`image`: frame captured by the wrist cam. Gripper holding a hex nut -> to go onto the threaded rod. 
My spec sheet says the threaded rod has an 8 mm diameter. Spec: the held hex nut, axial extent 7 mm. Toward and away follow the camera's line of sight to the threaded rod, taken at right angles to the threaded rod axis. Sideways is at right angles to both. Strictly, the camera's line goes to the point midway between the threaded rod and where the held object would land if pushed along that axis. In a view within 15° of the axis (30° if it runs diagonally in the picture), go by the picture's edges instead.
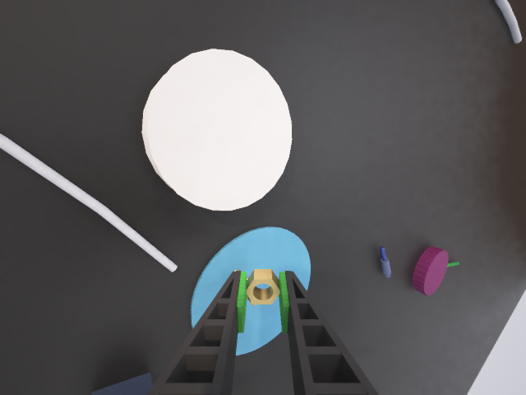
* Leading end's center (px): (263, 281)
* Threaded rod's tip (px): (257, 298)
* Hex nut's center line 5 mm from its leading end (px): (263, 289)
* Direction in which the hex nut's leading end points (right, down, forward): [0.00, -0.34, 0.94]
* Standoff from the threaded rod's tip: 15 mm
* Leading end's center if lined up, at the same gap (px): (273, 317)
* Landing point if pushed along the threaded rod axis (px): (246, 265)
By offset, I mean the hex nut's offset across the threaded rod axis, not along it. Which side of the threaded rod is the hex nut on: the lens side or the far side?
the lens side
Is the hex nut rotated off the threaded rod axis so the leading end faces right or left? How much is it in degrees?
Right, 29 deg
